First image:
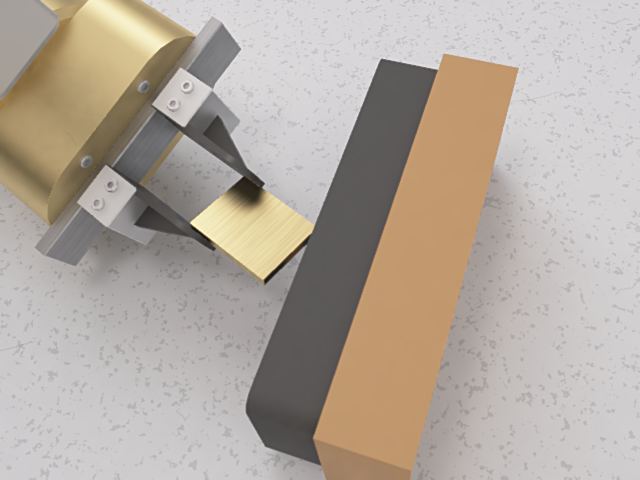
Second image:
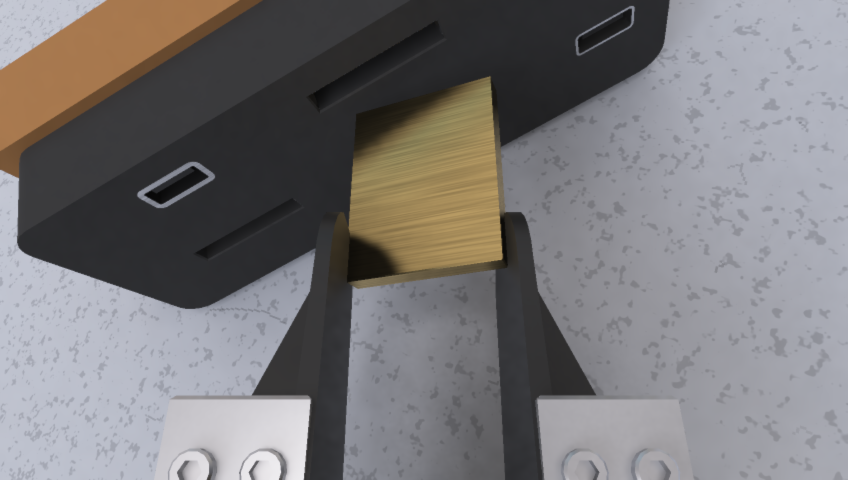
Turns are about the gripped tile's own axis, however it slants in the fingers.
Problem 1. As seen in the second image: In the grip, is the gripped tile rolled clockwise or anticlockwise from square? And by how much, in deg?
23 deg anticlockwise

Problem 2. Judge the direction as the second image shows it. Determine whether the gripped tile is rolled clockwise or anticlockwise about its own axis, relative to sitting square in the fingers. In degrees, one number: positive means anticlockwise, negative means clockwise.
23

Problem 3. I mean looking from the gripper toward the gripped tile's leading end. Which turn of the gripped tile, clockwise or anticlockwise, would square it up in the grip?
clockwise

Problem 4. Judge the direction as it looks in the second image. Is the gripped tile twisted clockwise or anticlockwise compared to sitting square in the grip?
anticlockwise
